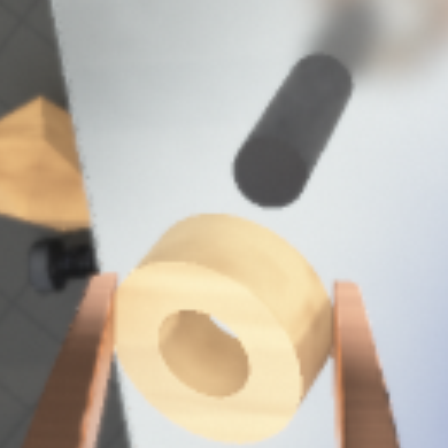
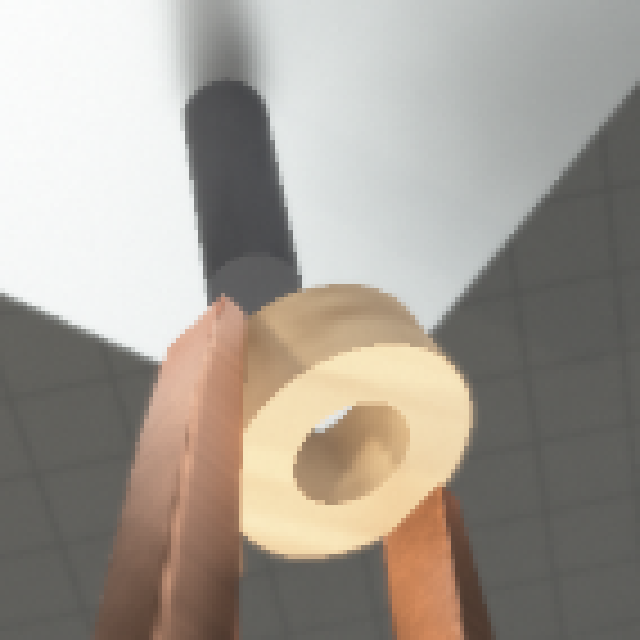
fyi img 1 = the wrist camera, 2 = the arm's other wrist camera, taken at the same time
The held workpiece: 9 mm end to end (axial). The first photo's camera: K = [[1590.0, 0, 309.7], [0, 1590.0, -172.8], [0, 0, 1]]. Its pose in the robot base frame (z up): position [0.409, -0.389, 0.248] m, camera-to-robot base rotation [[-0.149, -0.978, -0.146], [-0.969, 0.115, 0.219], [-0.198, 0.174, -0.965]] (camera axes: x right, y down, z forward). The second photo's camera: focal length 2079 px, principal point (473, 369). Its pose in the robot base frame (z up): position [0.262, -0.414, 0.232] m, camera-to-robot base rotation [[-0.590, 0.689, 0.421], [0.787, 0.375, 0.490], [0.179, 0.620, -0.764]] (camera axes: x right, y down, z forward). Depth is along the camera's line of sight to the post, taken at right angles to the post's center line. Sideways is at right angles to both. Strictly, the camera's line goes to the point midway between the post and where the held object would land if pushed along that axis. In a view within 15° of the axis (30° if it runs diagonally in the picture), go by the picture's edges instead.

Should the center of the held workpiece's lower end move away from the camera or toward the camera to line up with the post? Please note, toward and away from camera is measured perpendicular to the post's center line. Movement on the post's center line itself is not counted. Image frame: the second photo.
Away
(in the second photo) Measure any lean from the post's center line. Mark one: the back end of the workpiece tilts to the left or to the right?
right
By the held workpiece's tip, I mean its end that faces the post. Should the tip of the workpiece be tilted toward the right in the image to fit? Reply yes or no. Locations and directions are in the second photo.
yes
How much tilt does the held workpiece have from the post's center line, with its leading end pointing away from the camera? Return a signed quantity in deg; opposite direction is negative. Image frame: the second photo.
-3
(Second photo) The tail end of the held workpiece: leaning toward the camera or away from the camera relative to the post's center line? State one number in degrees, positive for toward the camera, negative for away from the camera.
-3
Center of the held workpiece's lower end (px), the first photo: (242, 300)
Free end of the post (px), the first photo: (269, 172)
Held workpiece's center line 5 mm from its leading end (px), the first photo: (219, 331)
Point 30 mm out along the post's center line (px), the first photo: (198, 295)
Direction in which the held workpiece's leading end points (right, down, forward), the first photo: [0.40, -0.35, 0.85]
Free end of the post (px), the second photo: (255, 294)
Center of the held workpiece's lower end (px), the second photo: (307, 389)
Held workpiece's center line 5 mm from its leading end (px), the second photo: (333, 426)
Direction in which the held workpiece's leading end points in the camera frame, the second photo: [-0.46, -0.58, 0.68]
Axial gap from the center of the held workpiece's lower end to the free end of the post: 20.0 mm
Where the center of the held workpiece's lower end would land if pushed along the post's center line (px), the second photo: (280, 245)
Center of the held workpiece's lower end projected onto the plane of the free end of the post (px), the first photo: (284, 218)
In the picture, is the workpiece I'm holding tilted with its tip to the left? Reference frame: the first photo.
No
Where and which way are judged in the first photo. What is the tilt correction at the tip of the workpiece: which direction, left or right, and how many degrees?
Left, 6°
